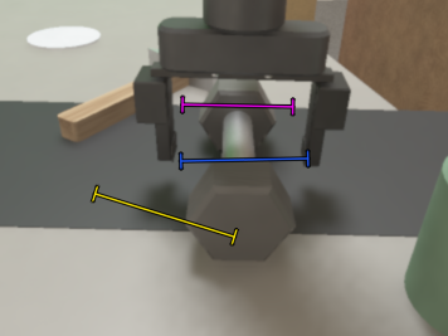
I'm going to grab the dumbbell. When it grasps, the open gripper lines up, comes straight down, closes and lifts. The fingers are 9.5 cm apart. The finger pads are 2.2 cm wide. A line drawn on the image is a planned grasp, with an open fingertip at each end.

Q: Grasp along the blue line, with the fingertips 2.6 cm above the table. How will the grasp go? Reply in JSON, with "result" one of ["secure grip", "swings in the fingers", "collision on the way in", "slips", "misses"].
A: {"result": "secure grip"}
